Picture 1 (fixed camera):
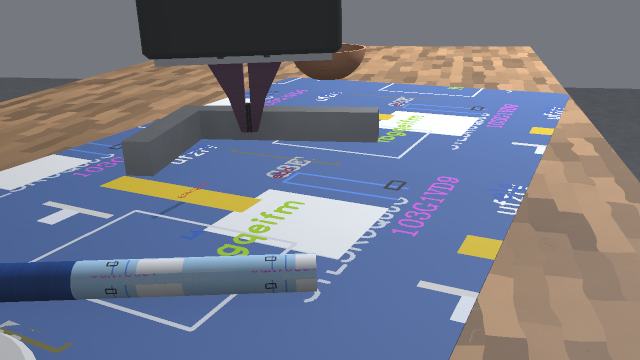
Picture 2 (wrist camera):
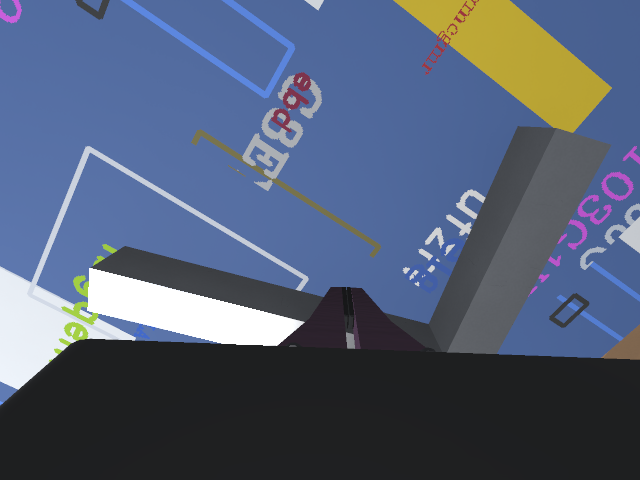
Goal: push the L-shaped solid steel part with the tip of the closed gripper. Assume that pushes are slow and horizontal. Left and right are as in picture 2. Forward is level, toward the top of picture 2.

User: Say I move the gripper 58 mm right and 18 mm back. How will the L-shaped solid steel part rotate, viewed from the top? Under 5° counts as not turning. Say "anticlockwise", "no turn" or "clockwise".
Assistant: no turn
